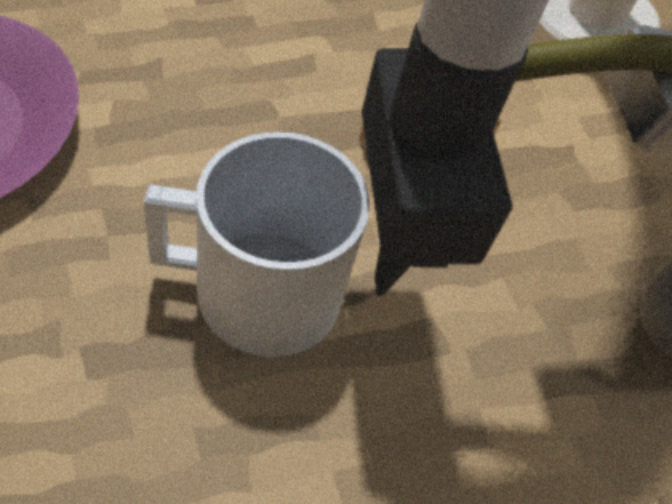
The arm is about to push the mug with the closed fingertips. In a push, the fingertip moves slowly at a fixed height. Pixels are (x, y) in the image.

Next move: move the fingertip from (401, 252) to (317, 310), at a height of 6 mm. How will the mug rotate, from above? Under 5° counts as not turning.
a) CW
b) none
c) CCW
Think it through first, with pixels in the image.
In the image, it goes mostly left.
The center of mass is at (263, 253). Projected to the push's height, it's at (259, 284).
The push's line passes below the center of mass.
Pushing left, below the center of mass, turns it clockwise.
Answer: a
